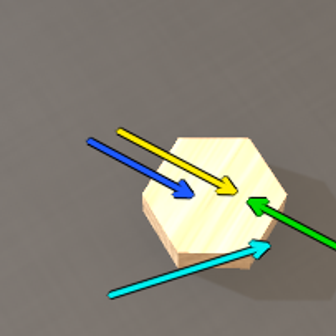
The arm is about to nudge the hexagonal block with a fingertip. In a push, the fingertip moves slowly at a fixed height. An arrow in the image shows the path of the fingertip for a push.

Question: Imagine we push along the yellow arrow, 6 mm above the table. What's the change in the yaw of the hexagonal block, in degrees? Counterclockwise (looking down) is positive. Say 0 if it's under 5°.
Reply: -37
